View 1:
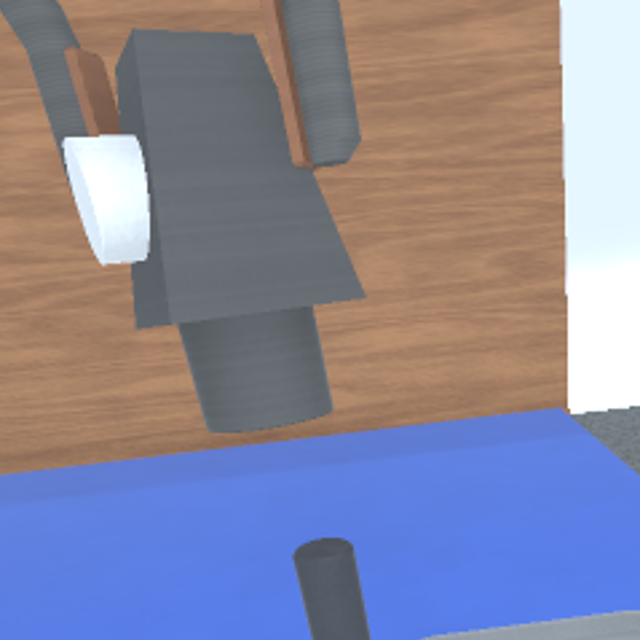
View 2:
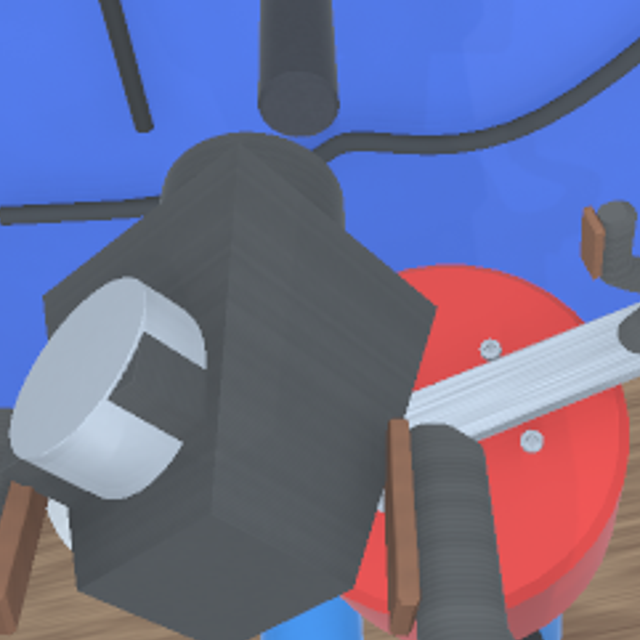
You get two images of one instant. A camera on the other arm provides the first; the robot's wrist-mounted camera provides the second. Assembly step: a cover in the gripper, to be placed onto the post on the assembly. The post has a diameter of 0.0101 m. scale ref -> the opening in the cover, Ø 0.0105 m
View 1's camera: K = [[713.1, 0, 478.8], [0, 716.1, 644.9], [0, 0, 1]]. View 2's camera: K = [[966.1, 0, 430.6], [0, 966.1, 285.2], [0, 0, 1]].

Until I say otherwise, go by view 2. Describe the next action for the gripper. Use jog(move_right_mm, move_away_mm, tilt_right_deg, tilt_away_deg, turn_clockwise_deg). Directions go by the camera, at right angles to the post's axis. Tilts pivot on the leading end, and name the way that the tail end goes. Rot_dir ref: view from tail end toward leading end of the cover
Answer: jog(5.1, 2.2, 2, 3, 0)
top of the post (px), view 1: [322, 547]
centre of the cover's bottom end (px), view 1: [271, 419]
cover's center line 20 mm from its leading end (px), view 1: [236, 273]
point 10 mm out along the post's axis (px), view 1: [309, 488]
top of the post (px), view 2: [298, 108]
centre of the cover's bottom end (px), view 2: [254, 204]
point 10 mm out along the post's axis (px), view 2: [300, 160]
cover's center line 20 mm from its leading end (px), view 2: [241, 342]
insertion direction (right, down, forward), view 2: [-0.11, -0.73, 0.68]
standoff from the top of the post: 20.1 mm
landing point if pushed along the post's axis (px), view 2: [256, 92]
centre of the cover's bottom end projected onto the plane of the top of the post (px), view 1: [299, 542]
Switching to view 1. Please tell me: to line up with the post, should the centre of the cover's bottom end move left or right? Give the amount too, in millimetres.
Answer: 3.5 mm right
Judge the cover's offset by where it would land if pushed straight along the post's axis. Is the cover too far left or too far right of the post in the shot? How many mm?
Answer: Left, 3.5 mm
